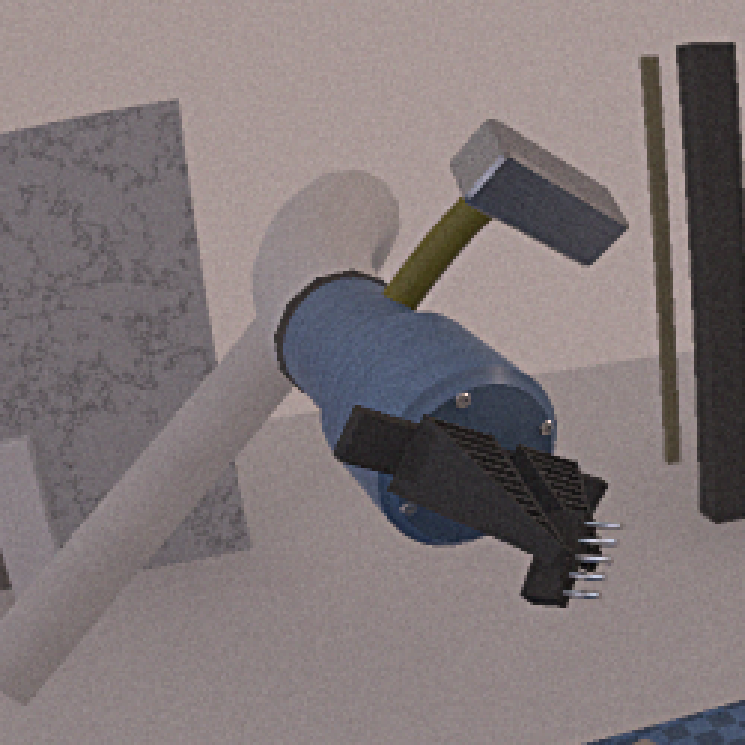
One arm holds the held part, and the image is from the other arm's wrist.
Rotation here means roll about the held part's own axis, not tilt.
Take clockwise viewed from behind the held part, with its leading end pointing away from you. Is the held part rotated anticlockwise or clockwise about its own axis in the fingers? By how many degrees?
18° anticlockwise
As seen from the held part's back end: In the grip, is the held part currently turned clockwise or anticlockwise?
Anticlockwise
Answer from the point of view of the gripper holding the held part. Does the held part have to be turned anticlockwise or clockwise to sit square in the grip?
Clockwise
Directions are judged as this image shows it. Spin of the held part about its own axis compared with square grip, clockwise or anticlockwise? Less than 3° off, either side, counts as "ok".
Clockwise
